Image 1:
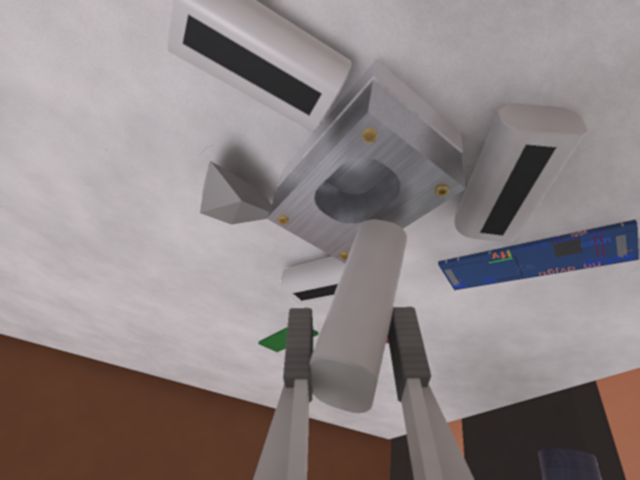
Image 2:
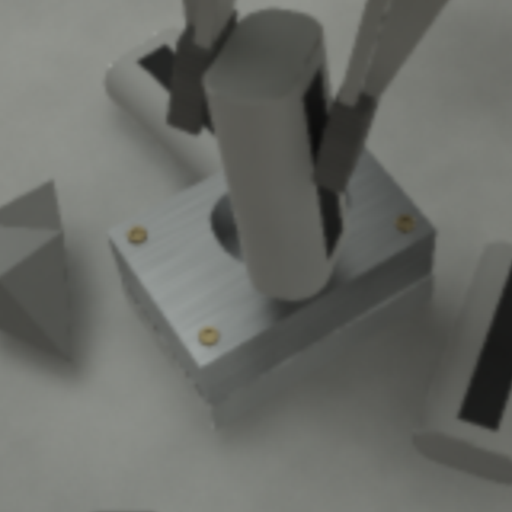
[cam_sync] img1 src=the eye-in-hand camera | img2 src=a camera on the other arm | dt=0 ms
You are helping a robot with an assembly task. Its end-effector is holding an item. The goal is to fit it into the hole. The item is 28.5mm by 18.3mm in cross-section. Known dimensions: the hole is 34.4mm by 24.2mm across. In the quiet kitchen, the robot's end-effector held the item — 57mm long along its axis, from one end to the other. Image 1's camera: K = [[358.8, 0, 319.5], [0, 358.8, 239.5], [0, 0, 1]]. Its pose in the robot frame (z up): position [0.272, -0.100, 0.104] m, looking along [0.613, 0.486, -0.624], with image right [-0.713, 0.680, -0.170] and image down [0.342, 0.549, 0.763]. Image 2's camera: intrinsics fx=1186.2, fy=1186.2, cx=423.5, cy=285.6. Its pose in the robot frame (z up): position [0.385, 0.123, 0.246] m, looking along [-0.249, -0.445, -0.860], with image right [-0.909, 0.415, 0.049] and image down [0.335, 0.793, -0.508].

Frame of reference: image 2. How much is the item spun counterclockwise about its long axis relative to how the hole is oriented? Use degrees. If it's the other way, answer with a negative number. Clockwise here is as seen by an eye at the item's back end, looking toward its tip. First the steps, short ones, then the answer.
Across its tip, its midline runs from (265, 246) to (335, 260)
Matched to the hole, that would run from (280, 231) to (320, 275)
So it's rolled about 37° counterclockwise
Answer: 37
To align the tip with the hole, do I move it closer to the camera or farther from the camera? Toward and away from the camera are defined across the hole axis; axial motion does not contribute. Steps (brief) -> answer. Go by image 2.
Image 2: tip at (299, 253), hole at (280, 210)
Image 1: tip at (380, 248), hole at (355, 193)
Let g be the gap along the axis, d the offset away from image 2's camera, and s the offset to the right in image 2
s ≈ 3.6 mm
In image 2 it looks -10.0 mm out along the axis: 0.56 g + 0.83 d - 0.01 s = -10.0
In image 1 it looks 19.2 mm out along the axis: 0.68 g - 0.64 d - 0.35 s = 19.2
Solving: g = 11.5 mm, d = -19.8 mm
Answer: Farther
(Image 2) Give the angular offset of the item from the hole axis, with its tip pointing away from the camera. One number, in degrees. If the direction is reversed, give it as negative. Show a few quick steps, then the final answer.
Tip at (299, 253)
50 mm back along its center line: (269, 82)
If it were straight, that would be at (289, 114)
The difference has a component of 36.5 px farther from the camera
At about 4.03 px/mm, that's 36.5 / 4.03 = 9.1 mm
Its back end leans asin(9.1 / 50) = 10° that way, so its tip points closer to the camera
Answer: -10
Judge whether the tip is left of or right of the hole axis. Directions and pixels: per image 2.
Right
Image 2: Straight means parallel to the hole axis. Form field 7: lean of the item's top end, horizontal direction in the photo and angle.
Left, 4°
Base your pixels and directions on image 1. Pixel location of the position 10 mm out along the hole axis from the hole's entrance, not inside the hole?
(352, 213)
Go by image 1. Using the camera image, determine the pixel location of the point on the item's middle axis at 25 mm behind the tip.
(366, 297)
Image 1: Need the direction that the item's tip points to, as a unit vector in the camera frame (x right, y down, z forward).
[0.30, -0.65, 0.70]
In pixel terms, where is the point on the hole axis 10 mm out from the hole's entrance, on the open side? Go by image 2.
(278, 187)
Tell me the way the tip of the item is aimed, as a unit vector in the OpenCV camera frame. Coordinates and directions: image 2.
[0.04, 0.65, 0.76]
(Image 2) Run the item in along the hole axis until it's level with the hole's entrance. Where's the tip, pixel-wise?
(301, 279)
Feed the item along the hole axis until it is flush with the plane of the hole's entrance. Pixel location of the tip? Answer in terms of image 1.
(382, 226)
